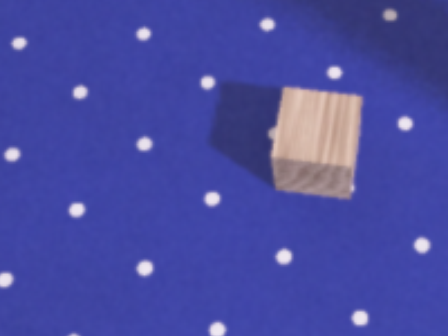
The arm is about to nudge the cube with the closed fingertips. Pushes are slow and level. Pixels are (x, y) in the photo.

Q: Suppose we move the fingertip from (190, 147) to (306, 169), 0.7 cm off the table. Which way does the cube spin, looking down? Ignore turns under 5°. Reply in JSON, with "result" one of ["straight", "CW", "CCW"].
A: {"result": "CCW"}
